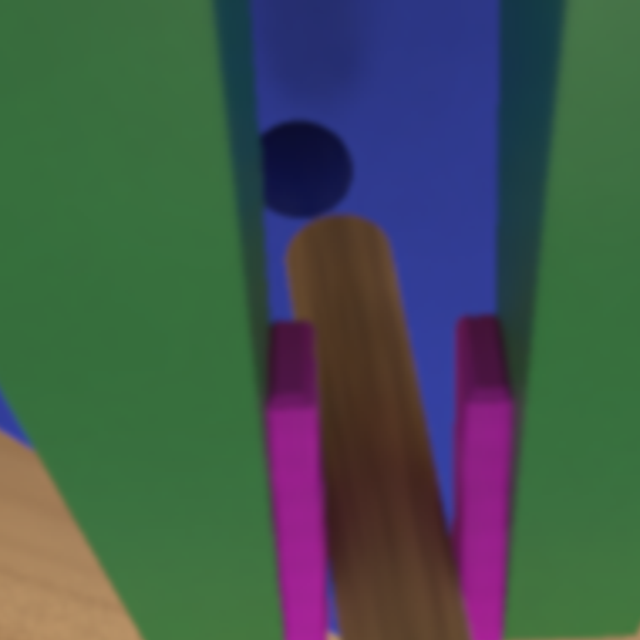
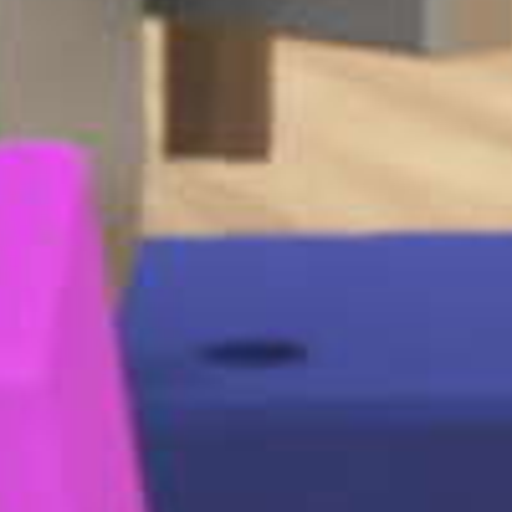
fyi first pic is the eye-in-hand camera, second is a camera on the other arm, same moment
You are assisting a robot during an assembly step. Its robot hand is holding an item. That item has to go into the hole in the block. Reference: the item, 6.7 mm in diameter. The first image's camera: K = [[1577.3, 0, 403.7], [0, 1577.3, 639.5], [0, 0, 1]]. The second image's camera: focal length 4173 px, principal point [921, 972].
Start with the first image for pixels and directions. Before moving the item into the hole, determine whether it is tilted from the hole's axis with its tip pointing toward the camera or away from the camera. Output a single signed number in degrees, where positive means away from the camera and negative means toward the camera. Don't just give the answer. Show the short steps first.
Tip at [338, 257]
20 mm back along its center line: [379, 491]
If it were straight, that would be at [343, 450]
The difference has a component of 45.0 px away from the camera
At about 14.6 px/mm, that's 45.0 / 14.6 = 3.1 mm
Its tail end leans asin(3.1 / 20) = 9° that way, so its tip points toward the camera
Final answer: -9
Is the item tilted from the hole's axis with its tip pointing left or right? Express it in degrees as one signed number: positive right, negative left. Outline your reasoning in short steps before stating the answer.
Tip at [338, 257]
20 mm back along its center line: [379, 491]
If it were straight, that would be at [343, 450]
The difference has a component of 36.6 px right
At about 18.35 px/mm, that's 36.6 / 18.35 = 2.0 mm
Its tail end leans asin(2.0 / 20) = 6° that way, so its tip points left
Final answer: -6
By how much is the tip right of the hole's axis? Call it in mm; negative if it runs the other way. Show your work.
Tip at [338, 257], hole at [299, 170]
Gap along the axis ≈ 11.4 mm
Pushed straight in, it lands at [336, 170]
Its miss has a component of 36.3 px right
Scale that way ≈ 14.72 px/mm
Offset = 36.3 / 14.72 = 2.5 mm
Final answer: 2.5
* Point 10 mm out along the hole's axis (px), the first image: [299, 246]
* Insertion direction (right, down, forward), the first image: [-0.04, -0.69, 0.72]
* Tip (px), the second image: [216, 162]
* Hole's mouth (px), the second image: [251, 353]
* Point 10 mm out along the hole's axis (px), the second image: [247, 190]
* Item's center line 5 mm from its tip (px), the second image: [217, 78]
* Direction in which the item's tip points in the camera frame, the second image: [-0.04, 0.98, 0.18]
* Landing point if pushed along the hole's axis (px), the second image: [221, 347]
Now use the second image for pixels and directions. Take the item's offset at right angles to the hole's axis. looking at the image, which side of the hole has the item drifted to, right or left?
left
